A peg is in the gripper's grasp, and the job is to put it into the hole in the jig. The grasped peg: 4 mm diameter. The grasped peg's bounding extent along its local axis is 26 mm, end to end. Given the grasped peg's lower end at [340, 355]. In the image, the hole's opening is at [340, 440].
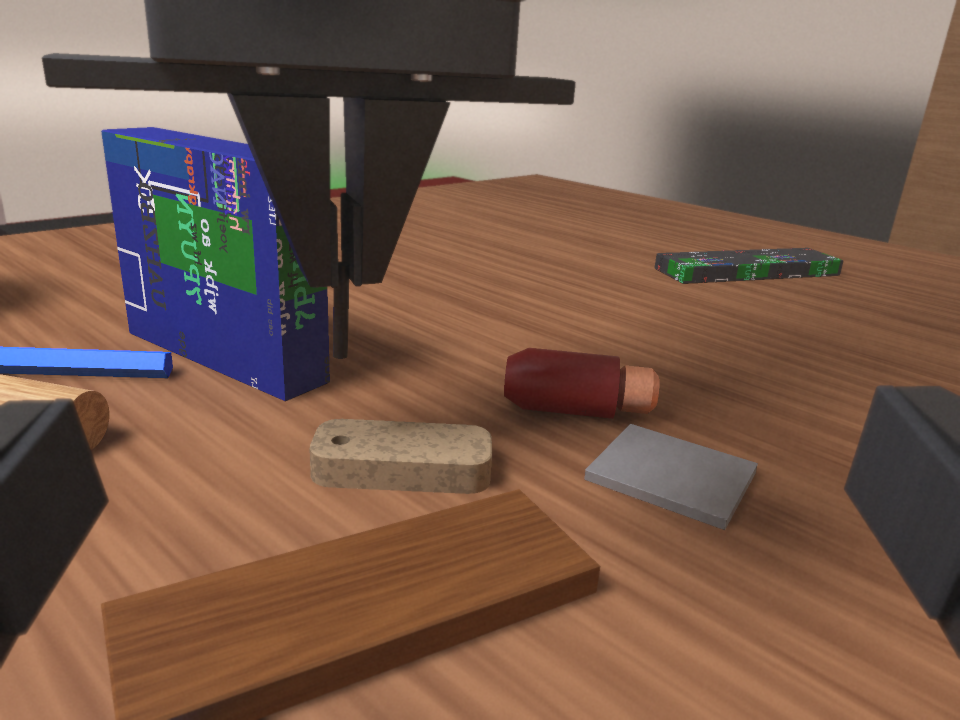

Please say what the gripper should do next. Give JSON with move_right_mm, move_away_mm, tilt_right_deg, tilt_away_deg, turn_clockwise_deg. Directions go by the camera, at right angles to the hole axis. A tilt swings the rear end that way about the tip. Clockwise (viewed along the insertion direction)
{"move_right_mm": -0.4, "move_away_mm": 1.8, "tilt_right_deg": -2, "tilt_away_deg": 2, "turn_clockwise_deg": 0}

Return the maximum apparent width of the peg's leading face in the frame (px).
15

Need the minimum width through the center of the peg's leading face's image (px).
6

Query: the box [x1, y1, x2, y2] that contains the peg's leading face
[332, 352, 347, 358]

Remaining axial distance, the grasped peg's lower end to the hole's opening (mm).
27 mm

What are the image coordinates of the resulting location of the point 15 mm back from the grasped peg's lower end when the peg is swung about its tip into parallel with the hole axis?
[339, 303]
